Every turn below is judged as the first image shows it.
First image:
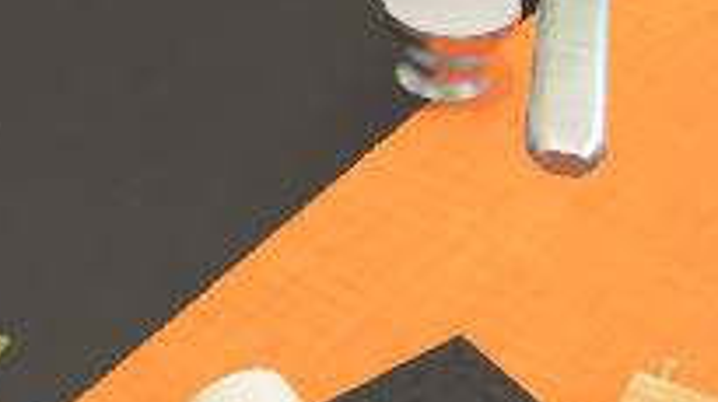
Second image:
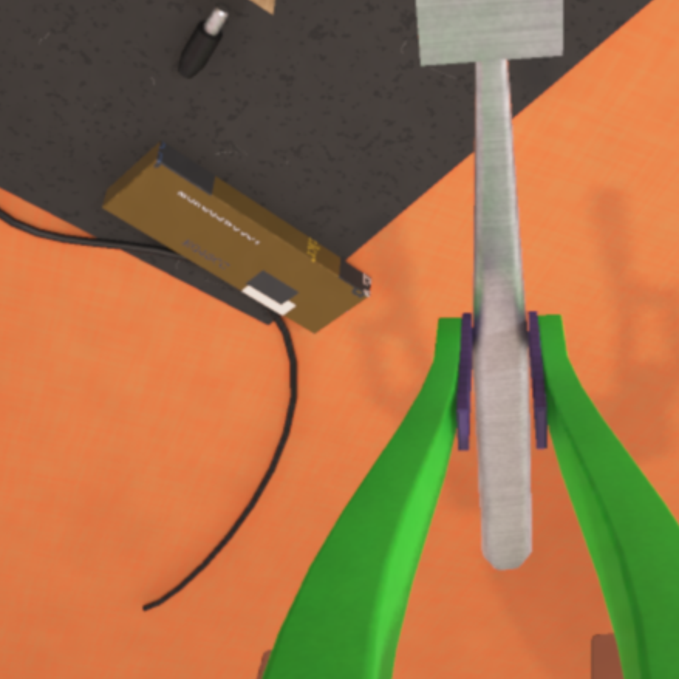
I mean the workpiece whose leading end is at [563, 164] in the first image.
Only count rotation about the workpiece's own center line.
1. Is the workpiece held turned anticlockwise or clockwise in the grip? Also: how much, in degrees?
Clockwise, 5°
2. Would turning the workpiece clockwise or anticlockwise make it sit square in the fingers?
Anticlockwise
